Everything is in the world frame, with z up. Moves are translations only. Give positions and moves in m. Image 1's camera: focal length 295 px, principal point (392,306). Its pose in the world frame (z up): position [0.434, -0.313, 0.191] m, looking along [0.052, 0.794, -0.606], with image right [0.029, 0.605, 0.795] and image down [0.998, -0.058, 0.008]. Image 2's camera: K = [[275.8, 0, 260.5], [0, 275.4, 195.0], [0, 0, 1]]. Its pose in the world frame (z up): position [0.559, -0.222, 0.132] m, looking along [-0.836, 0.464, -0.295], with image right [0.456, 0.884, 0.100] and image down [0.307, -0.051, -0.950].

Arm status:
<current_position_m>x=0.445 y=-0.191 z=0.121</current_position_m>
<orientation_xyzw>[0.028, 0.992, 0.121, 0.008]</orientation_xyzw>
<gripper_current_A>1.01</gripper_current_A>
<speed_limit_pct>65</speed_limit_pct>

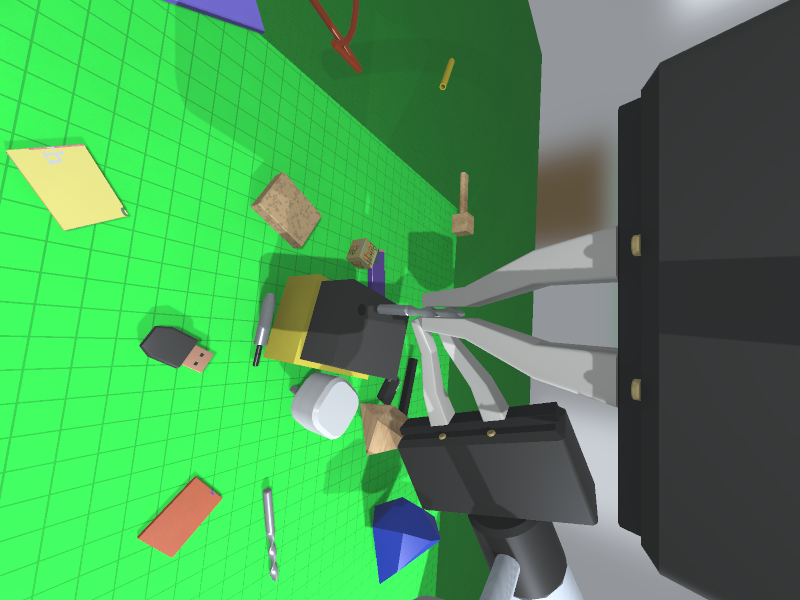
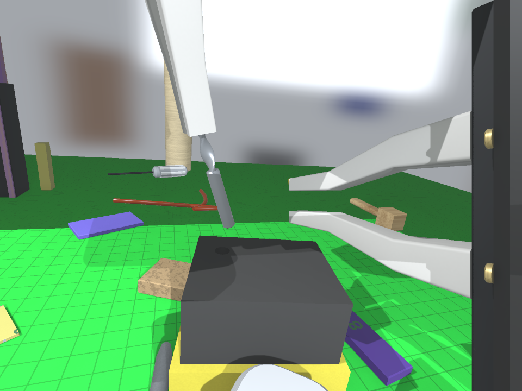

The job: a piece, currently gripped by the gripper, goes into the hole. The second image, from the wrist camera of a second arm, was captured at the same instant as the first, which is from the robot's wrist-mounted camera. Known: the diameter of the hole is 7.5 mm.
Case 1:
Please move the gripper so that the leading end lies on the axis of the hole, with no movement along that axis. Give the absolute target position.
x=0.445 y=-0.194 z=0.121
